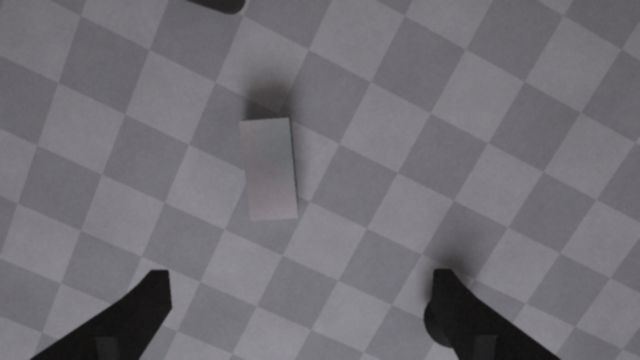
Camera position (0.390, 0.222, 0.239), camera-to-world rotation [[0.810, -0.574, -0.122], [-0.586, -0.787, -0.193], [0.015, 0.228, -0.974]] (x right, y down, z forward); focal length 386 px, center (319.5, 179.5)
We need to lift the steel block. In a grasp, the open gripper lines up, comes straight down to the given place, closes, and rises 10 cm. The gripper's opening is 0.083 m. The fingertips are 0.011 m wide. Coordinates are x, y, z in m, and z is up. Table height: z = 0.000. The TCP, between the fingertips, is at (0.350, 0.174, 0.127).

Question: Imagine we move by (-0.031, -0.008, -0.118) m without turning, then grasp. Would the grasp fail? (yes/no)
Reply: yes

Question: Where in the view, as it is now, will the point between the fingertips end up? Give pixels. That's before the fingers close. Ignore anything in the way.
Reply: (275, 231)

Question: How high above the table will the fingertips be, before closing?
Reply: 0.009 m
